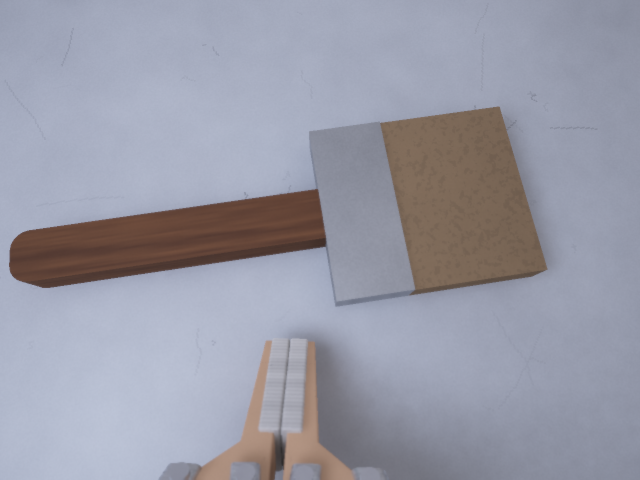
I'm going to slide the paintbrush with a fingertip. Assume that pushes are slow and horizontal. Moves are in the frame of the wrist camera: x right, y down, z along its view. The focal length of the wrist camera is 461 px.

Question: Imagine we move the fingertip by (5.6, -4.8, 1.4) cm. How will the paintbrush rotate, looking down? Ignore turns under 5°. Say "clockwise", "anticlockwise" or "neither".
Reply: anticlockwise

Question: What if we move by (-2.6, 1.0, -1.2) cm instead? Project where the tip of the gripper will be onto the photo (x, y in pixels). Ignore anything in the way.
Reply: (202, 401)

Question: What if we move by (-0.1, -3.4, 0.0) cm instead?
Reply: (286, 255)
